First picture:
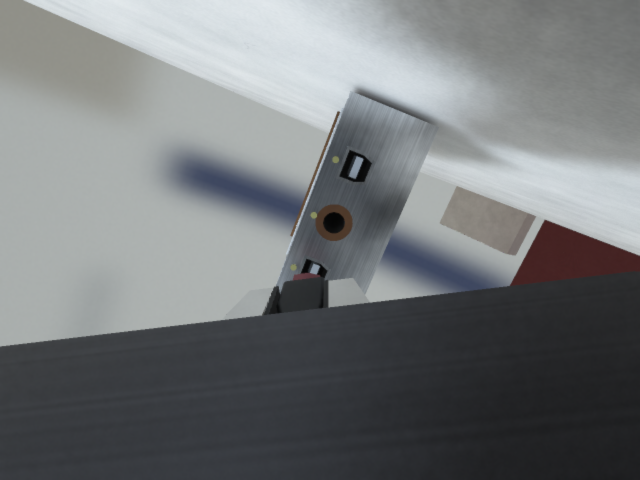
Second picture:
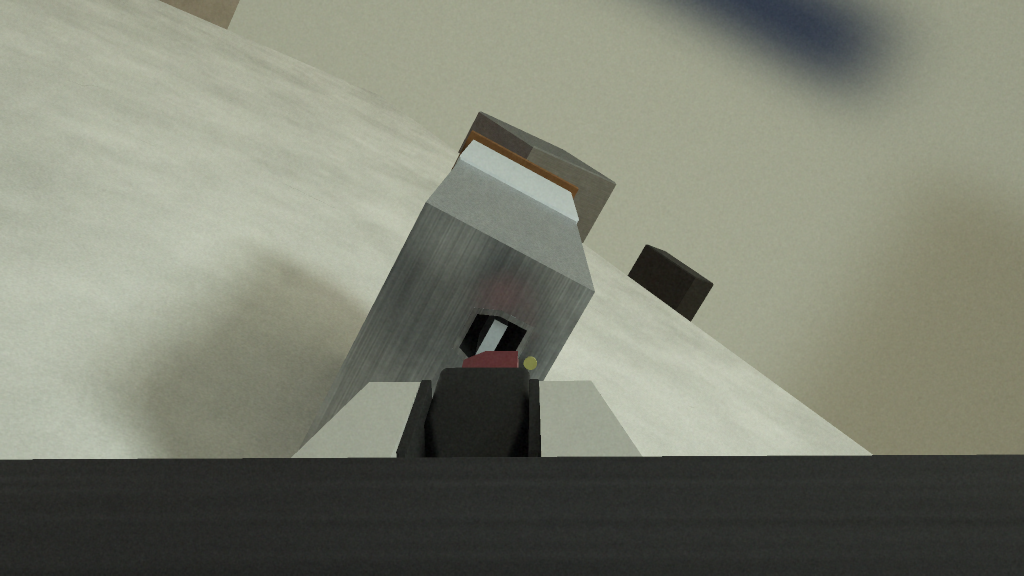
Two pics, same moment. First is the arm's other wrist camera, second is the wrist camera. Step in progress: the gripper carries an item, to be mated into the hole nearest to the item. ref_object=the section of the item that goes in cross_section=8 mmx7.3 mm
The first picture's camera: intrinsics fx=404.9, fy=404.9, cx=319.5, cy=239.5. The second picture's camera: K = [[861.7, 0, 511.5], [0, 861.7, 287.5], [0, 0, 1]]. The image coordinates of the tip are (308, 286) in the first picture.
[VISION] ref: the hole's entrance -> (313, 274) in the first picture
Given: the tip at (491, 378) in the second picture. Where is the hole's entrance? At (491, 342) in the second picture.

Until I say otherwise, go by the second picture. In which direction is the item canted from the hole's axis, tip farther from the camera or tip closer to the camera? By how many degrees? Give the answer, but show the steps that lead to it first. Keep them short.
Tip at (491, 378)
20 mm back along its center line: (481, 442)
If it were straight, that would be at (482, 440)
The difference has a component of 2.3 px farther from the camera
At about 8.22 px/mm, that's 2.3 / 8.22 = 0.3 mm
Its back end leans asin(0.3 / 20) = 1° that way, so its tip points closer to the camera
Final answer: closer, 1°

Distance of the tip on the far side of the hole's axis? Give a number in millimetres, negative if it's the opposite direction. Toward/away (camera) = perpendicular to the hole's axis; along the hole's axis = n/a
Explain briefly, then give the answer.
The second picture: tip at (491, 378), hole at (491, 342)
The first picture: tip at (308, 286), hole at (313, 274)
Let g be the gap along the axis, d the offset away from the second picture's camera, and s the offset to the right in the second picture
s ≈ 0.8 mm
In the second picture it looks 4.8 mm out along the axis: 0.31 g + 0.95 d - 0.01 s = 4.8
In the first picture it looks 3.4 mm out along the axis: 0.31 g - 0.95 d + 0.08 s = 3.4
Solving: g = 13.1 mm, d = 0.8 mm
Final answer: 0.8

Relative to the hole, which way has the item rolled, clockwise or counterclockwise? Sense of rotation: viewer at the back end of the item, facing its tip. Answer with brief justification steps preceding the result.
Across its tip, its midline runs from (464, 378) to (518, 378)
Matched to the hole, that would run from (467, 366) to (515, 390)
So it's rolled about 29° counterclockwise
Final answer: counterclockwise
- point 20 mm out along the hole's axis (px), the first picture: (310, 297)
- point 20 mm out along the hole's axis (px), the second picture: (483, 391)
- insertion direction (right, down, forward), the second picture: [0.03, -0.25, 0.97]
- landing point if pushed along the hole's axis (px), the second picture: (495, 348)
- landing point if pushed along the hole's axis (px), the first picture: (310, 272)
